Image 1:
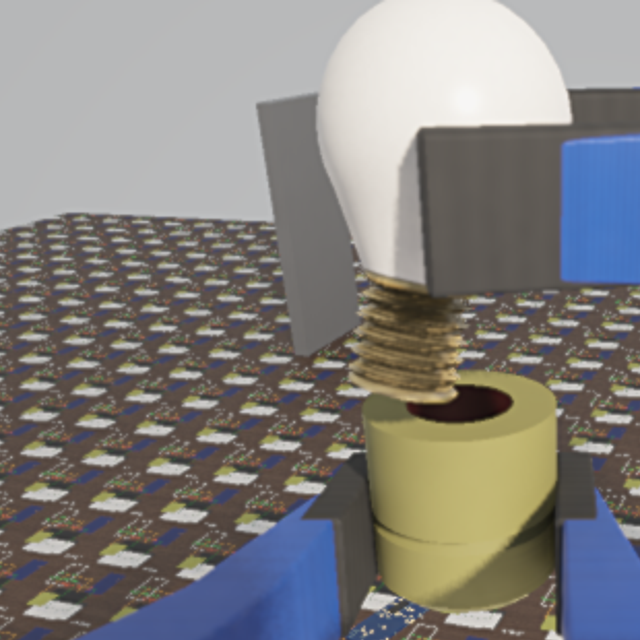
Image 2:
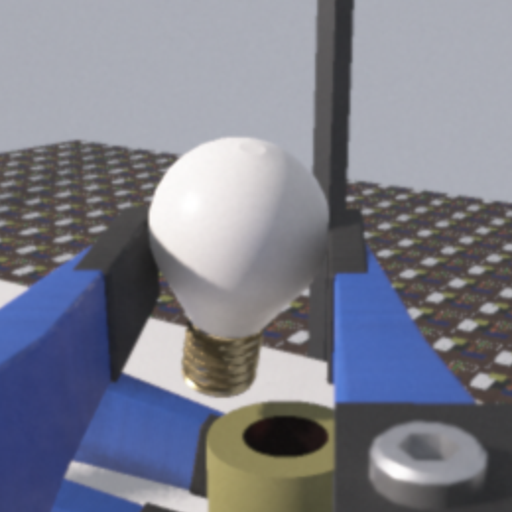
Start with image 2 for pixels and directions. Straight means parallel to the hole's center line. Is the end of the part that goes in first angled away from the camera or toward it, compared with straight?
away
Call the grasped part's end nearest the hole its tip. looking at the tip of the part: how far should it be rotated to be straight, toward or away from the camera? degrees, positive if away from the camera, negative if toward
-15°
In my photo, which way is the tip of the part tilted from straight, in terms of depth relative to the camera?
Away from the camera
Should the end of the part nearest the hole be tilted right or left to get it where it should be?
right
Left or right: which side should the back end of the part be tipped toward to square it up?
Left
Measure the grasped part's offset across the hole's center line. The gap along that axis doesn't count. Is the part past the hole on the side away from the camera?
Yes
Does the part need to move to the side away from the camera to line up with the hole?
No
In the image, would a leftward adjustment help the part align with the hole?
No
